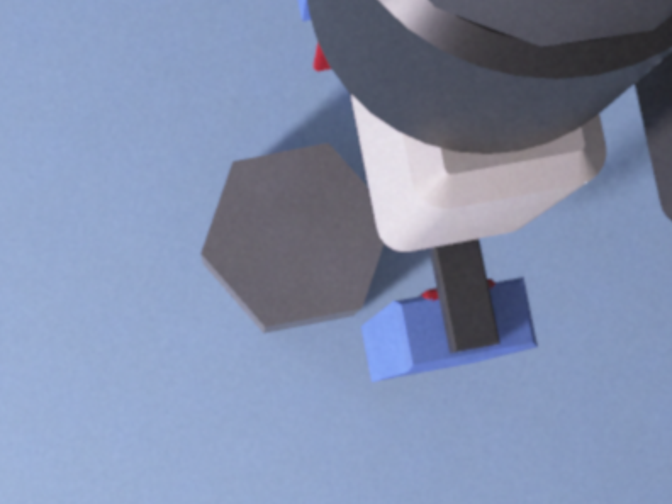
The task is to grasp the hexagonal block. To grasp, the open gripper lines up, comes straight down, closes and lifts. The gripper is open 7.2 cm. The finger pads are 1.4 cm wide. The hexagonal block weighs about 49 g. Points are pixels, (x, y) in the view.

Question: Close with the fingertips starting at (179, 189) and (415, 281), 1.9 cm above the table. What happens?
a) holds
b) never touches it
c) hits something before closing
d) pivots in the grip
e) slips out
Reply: a
